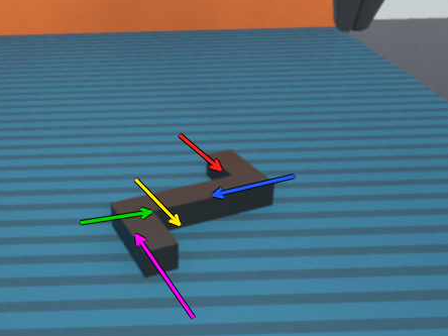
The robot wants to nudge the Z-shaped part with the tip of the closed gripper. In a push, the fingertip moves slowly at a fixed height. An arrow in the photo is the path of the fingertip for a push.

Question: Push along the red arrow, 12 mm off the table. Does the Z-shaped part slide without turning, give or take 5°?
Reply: No.
